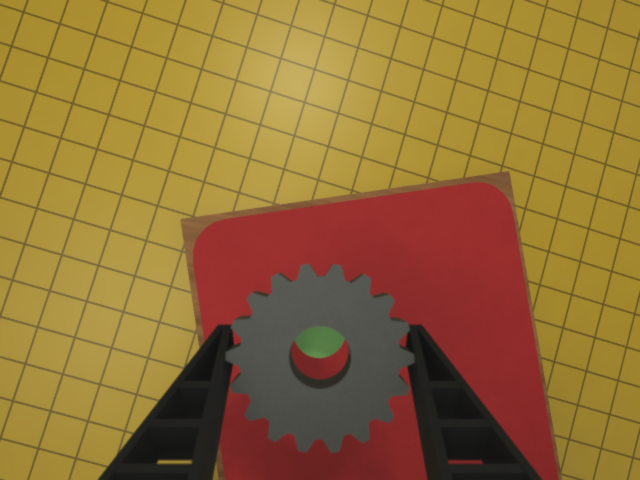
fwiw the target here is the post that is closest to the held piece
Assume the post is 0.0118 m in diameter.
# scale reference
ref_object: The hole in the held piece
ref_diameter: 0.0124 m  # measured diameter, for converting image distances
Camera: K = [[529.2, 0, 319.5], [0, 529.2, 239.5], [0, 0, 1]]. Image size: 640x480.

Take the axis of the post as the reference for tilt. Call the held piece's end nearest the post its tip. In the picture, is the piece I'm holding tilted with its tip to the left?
No
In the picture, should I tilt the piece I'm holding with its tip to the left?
Yes
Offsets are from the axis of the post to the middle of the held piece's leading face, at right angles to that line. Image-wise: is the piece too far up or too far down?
Too far down
